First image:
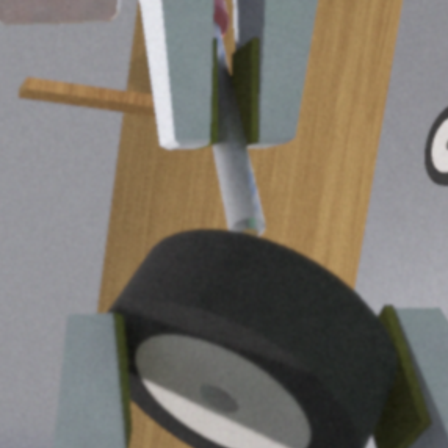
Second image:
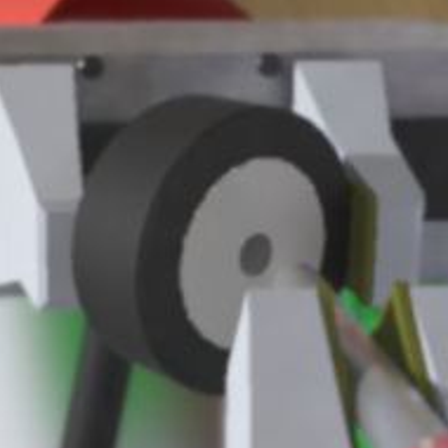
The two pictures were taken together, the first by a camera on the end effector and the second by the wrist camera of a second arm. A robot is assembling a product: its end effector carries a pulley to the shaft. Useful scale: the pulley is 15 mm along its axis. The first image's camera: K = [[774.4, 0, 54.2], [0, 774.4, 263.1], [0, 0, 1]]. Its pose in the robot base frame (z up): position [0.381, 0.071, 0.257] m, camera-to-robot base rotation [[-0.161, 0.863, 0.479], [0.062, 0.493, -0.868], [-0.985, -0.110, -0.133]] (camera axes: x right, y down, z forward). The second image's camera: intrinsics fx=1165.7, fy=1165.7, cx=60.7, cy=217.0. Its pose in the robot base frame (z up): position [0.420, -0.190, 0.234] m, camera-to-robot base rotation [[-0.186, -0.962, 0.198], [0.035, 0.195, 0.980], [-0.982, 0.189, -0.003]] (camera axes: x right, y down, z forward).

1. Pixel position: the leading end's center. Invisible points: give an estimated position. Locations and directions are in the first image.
[260, 323]
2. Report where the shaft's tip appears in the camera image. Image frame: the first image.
[248, 235]
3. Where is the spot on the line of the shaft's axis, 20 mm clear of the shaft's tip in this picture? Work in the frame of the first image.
[269, 334]
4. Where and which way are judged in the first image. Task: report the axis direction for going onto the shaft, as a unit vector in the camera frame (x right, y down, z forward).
[-0.02, -0.81, 0.58]
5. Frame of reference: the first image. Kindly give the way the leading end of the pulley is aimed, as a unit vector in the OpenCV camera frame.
[0.54, -0.69, 0.48]
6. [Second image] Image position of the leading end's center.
[256, 255]
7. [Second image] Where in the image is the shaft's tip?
[294, 284]
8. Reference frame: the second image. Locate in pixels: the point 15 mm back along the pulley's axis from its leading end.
[186, 233]
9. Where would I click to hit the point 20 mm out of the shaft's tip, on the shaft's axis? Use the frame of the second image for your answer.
[265, 243]
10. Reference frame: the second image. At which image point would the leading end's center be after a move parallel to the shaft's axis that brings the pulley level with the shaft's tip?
[282, 294]
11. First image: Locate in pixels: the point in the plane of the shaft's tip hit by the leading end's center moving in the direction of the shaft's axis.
[241, 230]
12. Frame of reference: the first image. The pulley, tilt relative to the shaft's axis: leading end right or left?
right
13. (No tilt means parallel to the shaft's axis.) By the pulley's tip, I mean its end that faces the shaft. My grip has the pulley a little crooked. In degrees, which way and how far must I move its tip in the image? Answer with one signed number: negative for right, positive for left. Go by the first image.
32.2°
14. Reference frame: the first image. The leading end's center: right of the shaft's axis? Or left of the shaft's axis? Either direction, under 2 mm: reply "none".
none
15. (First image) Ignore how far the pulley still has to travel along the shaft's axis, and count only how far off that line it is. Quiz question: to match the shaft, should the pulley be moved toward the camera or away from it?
Away from it
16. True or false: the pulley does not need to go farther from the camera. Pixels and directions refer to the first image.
False
